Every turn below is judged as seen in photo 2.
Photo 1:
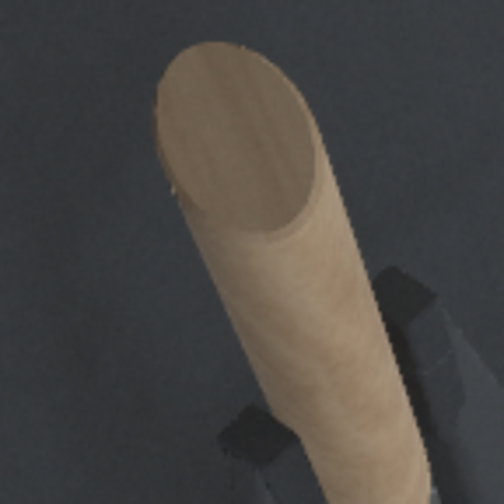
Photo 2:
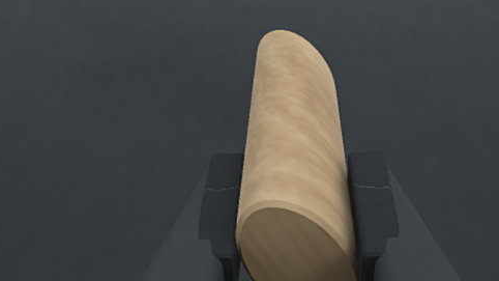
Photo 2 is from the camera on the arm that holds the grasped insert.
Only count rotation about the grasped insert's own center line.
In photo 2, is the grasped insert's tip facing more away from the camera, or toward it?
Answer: away
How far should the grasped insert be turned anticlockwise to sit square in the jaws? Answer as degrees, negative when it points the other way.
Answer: -27
